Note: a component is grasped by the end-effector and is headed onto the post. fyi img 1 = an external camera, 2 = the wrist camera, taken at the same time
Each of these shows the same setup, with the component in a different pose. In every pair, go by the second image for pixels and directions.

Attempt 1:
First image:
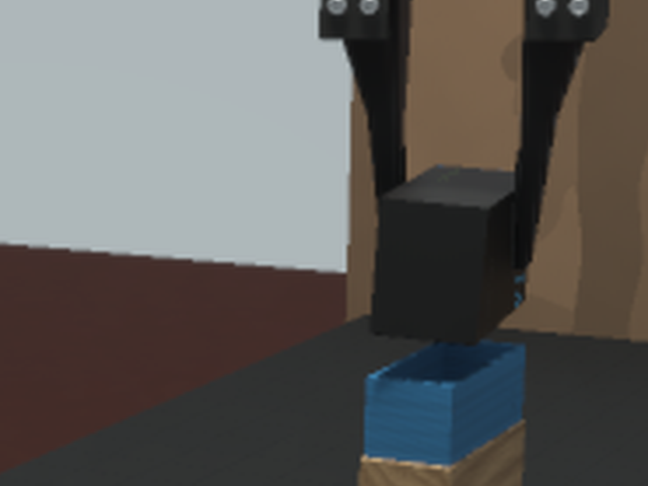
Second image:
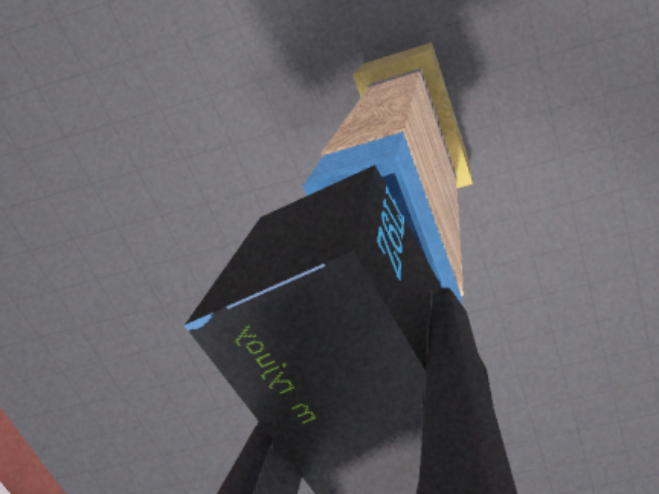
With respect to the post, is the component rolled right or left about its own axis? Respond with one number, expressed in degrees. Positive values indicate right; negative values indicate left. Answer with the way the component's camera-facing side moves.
-7

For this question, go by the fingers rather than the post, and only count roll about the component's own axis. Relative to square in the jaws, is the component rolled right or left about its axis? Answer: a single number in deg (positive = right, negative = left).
6

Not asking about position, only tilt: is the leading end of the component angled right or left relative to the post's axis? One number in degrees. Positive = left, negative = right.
3

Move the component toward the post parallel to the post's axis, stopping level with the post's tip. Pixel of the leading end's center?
[387, 268]

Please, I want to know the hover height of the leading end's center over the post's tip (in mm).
11.5 mm

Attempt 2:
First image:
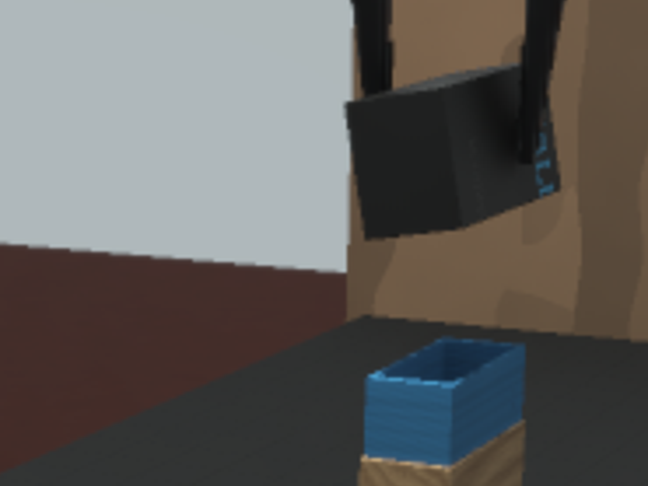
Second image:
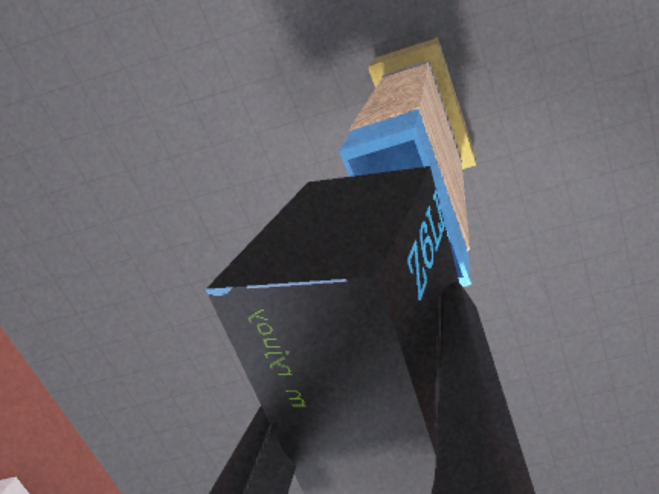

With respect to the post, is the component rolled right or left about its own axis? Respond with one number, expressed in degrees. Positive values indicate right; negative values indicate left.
5

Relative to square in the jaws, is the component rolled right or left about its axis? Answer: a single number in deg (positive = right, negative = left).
19

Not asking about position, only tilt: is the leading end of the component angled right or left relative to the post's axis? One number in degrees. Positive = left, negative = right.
-9

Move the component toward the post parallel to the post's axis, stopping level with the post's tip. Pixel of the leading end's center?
[413, 212]

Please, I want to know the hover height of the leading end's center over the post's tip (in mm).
38.3 mm

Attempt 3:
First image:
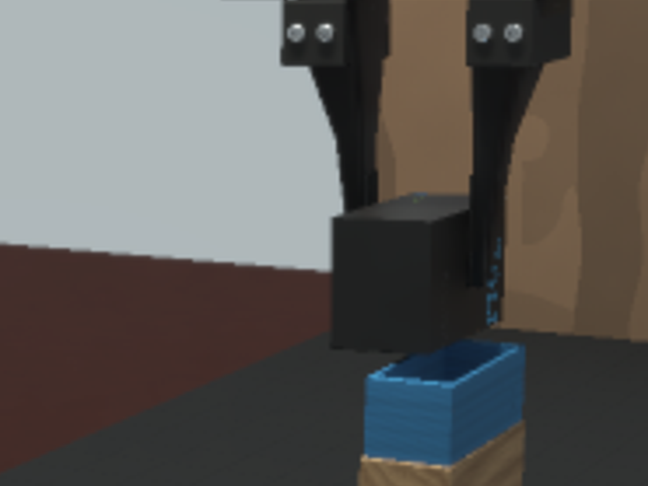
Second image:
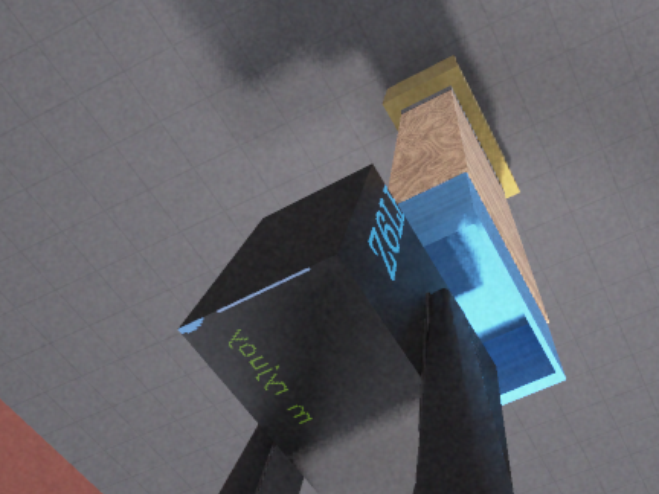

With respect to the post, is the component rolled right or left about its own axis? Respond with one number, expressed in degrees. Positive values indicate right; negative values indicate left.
-1

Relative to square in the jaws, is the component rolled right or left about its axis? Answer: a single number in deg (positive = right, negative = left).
3

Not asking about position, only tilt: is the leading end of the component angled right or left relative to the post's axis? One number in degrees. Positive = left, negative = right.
-2

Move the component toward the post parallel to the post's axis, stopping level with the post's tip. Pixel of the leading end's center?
[387, 289]

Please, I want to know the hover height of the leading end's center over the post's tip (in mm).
2.3 mm
